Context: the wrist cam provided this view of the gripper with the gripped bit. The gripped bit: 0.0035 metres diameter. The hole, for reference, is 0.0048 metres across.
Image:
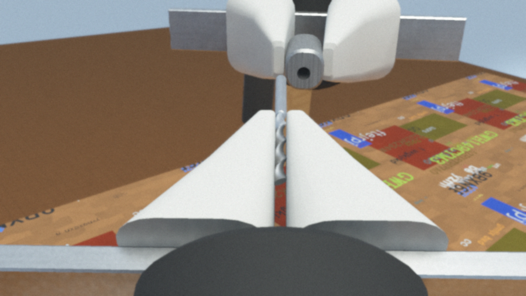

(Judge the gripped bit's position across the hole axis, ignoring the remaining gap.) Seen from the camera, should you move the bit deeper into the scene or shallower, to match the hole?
Deeper

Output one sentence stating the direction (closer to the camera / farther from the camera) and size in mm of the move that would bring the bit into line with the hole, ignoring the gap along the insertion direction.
Move it 1.2 mm farther from the camera.

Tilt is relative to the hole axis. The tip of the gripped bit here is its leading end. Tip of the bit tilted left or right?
Left

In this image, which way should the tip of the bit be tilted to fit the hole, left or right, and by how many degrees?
Right, 2 degrees

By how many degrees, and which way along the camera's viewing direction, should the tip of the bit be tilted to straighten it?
6° away from the camera

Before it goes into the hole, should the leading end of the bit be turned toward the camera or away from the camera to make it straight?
away

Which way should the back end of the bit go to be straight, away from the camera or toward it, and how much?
Toward the camera, 6 degrees.

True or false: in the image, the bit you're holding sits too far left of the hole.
True

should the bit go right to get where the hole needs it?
yes

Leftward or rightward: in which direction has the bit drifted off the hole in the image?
Leftward
